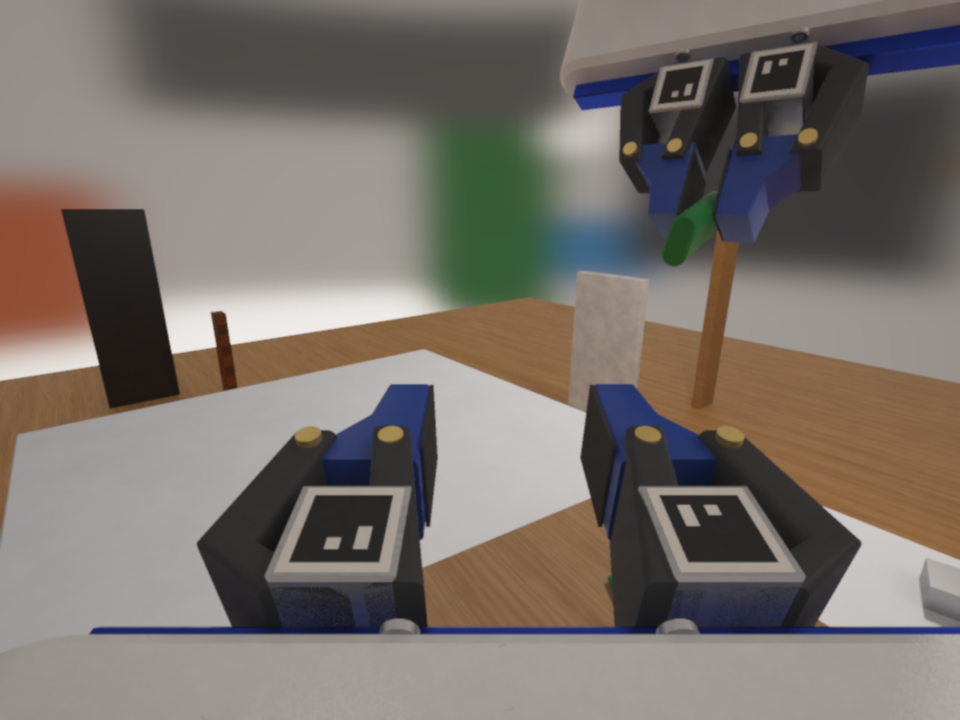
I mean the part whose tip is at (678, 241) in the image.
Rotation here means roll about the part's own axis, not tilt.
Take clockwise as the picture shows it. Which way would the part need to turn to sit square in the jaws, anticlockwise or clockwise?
Anticlockwise
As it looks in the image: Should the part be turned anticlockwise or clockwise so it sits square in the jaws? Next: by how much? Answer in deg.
Anticlockwise, 18 degrees
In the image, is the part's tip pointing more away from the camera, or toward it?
Toward
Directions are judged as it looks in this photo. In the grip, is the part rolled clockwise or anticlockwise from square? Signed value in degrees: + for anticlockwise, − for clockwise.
-18
